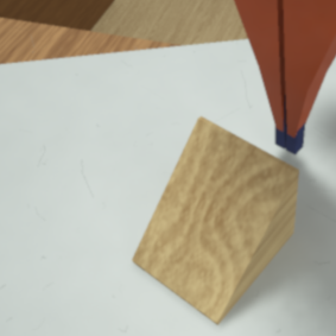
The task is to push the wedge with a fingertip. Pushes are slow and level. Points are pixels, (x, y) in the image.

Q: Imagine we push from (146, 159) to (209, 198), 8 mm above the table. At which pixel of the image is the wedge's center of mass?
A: (223, 216)

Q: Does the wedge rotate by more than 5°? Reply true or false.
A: true
